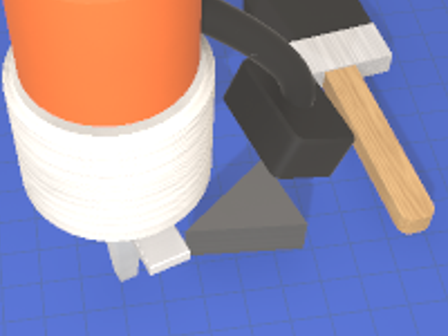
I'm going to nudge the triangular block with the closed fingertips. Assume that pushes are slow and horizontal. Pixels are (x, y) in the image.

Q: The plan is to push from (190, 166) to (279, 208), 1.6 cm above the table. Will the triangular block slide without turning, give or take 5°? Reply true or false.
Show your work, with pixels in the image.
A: In the image, it goes mostly right.
The center of mass is at (250, 216). Projected to the push's height, it's at (251, 211).
The push's line passes above the center of mass.
Pushing right, above the center of mass, turns it clockwise.
Answer: false
